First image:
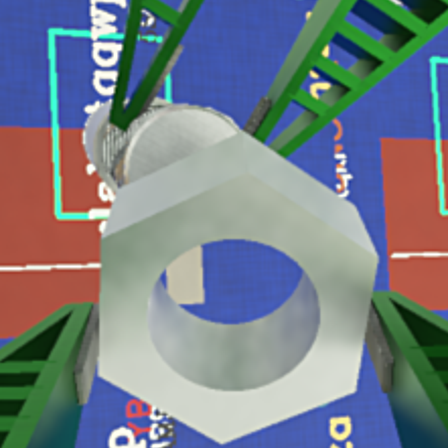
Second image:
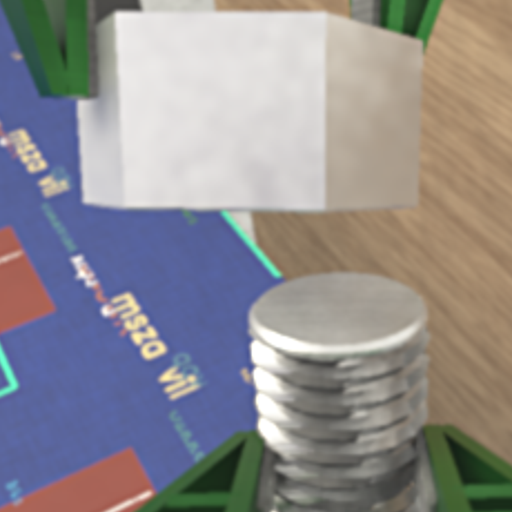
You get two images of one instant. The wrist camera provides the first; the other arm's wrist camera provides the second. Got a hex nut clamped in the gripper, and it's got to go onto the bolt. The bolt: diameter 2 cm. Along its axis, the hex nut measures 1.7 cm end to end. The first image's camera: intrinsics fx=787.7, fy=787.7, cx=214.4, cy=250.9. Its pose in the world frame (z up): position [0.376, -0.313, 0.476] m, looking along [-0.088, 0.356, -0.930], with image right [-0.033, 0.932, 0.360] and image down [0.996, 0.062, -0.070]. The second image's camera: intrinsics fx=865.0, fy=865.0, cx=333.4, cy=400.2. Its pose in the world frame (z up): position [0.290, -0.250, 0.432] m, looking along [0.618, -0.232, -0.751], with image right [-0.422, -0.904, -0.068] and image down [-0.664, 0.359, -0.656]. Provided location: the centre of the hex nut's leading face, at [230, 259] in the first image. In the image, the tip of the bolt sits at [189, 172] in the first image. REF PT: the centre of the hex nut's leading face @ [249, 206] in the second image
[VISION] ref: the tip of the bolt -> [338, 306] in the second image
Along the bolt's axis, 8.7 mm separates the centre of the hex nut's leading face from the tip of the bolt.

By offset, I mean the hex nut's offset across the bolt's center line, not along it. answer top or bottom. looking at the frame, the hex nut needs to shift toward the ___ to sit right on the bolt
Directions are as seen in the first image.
top
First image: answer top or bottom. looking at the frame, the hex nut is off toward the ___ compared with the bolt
bottom
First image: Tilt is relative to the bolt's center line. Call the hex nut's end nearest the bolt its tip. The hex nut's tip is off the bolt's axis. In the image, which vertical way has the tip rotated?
Up
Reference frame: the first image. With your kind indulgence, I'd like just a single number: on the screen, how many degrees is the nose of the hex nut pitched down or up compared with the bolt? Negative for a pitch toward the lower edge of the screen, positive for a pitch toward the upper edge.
+14°
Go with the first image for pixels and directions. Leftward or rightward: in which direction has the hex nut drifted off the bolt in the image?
Rightward
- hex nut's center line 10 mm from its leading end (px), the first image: [232, 291]
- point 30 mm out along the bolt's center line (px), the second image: [328, 1]
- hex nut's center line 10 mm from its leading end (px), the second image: [247, 110]
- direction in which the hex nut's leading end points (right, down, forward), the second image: [-0.01, 0.97, 0.25]
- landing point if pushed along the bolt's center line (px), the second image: [255, 279]
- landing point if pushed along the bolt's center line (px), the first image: [218, 248]
